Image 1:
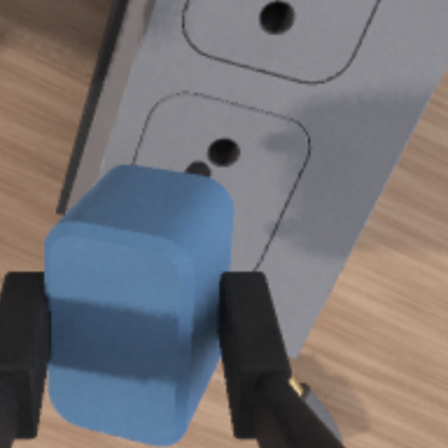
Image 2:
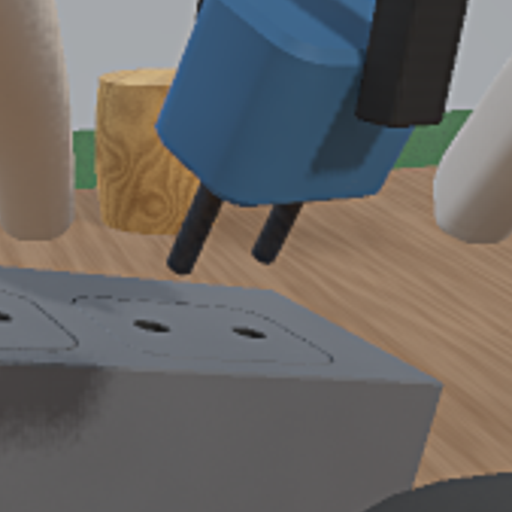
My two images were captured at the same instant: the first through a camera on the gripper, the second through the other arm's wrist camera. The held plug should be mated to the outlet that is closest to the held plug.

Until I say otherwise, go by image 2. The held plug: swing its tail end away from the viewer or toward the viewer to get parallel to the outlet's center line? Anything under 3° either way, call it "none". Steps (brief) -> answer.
If it were straight, the held plug would be seen about 80° from end-on
It's seen about 62° from end-on
Its tail end leans 80 - 62 = 18° toward the viewer, so its tip points away from the viewer
Final answer: Away
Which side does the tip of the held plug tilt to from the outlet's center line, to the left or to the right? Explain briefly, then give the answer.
Tip at (221, 263)
30 mm back along its center line: (300, 95)
If it were straight, that would be at (264, 71)
The difference has a component of 39.7 px to the right
At about 6.75 px/mm, that's 39.7 / 6.75 = 5.9 mm
Its tail end leans asin(5.9 / 30) = 11° that way, so its tip points to the left
Final answer: Left
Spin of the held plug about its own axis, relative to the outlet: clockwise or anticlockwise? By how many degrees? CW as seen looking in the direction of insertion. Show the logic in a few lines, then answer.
Across its tip, its midline runs from (213, 255) to (228, 271)
Matched to the outlet, that would run from (216, 255) to (226, 271)
So it's rolled about 16° anticlockwise
Final answer: Anticlockwise, 16°
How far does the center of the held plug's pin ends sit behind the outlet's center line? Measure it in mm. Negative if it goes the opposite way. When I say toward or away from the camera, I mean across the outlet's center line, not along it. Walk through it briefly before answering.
Image 2: tip at (221, 263), outlet at (201, 329)
Image 1: tip at (197, 219), outlet at (207, 194)
Let g be the gap along the axis, d the offset away from image 2's camera, and s the offset to the right in image 2
s ≈ 0.7 mm
In image 2 it looks 11.0 mm out along the axis: 0.97 g + 0.24 d = 11.0
In image 1 it looks 4.2 mm out along the axis: 0.52 g + 0.72 d + 0.45 s = 4.2
Solving: g = 12.2 mm, d = -3.4 mm
Final answer: -3.4
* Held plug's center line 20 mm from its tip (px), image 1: (162, 270)
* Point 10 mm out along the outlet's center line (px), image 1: (211, 222)
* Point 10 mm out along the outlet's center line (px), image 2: (214, 271)
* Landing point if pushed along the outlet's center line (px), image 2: (205, 335)
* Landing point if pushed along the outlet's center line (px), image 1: (192, 184)
